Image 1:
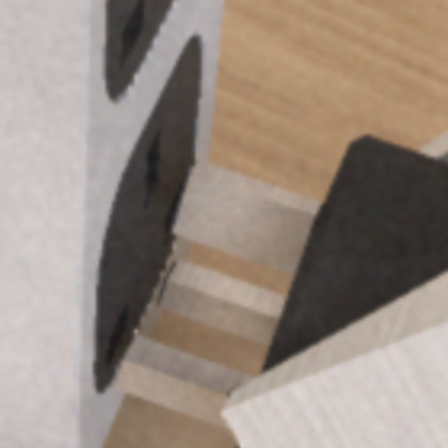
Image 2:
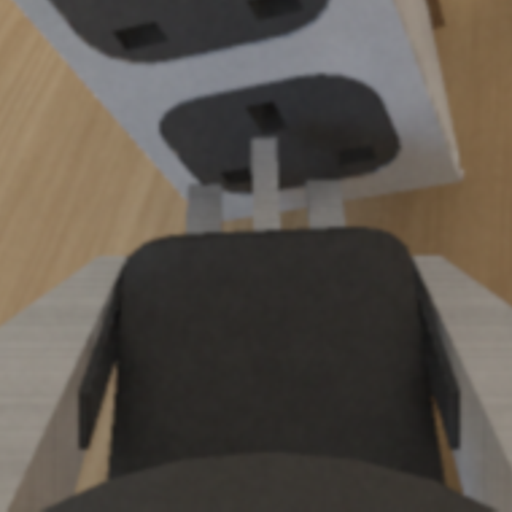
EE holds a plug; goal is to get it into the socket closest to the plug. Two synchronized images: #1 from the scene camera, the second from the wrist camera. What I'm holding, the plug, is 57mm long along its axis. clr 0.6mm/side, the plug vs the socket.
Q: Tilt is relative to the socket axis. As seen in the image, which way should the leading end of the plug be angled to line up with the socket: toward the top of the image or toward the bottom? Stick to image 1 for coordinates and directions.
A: bottom
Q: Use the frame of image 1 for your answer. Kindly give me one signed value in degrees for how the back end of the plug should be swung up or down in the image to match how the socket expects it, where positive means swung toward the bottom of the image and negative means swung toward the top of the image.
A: -5°
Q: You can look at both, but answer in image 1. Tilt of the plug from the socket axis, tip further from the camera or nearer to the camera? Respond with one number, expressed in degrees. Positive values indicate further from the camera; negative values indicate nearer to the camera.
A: -5
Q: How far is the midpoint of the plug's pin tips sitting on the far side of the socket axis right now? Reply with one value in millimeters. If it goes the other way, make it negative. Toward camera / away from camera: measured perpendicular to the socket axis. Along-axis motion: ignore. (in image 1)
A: -1.8
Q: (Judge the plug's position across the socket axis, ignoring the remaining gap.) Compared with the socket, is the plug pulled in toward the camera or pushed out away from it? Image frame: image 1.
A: Pulled in
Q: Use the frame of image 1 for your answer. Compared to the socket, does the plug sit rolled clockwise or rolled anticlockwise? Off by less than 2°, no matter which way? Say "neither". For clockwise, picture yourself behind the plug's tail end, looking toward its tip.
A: Clockwise
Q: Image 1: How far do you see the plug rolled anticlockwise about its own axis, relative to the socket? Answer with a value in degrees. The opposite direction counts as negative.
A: -19
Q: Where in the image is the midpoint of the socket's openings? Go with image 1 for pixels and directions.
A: [149, 215]
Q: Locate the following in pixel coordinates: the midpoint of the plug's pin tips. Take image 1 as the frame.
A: [164, 251]
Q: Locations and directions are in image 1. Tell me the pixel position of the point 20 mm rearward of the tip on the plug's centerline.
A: [325, 307]
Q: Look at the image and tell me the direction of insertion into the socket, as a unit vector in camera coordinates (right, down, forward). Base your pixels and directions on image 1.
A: [-0.95, -0.27, 0.16]
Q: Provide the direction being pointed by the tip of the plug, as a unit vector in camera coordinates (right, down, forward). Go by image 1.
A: [-0.94, -0.34, 0.07]
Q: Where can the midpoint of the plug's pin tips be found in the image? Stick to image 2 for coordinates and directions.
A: [263, 163]
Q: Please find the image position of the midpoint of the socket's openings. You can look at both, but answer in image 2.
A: [281, 140]
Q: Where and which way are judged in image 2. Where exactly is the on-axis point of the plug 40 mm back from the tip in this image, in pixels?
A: [274, 447]
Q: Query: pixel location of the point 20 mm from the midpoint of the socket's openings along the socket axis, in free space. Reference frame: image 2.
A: [283, 256]
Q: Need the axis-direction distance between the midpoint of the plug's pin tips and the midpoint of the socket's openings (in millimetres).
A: 3.1 mm
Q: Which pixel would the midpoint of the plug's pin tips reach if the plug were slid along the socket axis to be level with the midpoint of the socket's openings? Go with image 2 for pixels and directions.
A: [263, 147]
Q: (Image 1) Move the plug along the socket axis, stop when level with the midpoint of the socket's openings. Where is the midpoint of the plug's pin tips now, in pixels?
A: [139, 244]
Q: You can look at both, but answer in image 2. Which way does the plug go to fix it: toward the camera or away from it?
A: Toward the camera, 2.5 mm.
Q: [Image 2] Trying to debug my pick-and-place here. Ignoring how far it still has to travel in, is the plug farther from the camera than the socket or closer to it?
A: Farther
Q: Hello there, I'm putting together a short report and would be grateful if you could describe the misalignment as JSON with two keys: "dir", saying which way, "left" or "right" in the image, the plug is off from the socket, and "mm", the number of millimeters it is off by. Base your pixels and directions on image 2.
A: {"dir": "left", "mm": 3.2}
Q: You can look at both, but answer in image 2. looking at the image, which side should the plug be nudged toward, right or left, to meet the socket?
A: right
